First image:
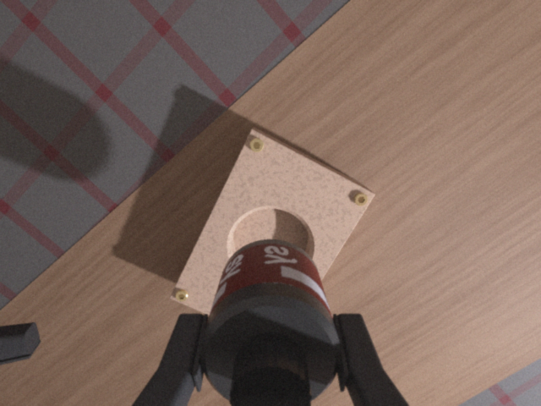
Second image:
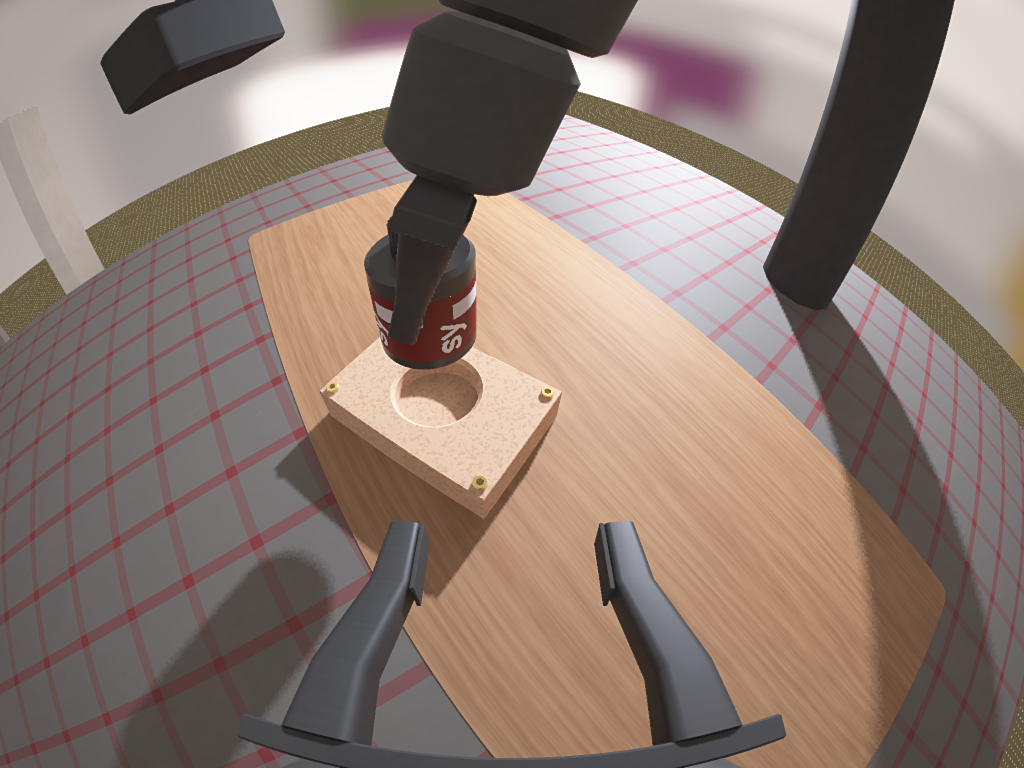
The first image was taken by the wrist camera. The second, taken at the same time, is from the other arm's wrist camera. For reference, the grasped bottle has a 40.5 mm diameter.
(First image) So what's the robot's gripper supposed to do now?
It's lined up and straight, so push it straight in.
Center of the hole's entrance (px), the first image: (270, 247)
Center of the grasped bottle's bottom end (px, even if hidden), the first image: (270, 282)
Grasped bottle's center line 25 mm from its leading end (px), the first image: (270, 320)
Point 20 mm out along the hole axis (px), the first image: (270, 265)
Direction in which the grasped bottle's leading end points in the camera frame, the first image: [0.00, -0.27, 0.96]
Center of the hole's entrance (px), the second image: (436, 388)
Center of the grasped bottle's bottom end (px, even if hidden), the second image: (429, 336)
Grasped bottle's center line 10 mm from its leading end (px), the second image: (426, 319)
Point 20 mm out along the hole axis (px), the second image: (432, 360)
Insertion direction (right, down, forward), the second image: [-0.05, 0.63, 0.77]
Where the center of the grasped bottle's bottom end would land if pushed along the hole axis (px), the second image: (436, 388)
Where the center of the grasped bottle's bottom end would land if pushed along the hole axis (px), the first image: (270, 248)
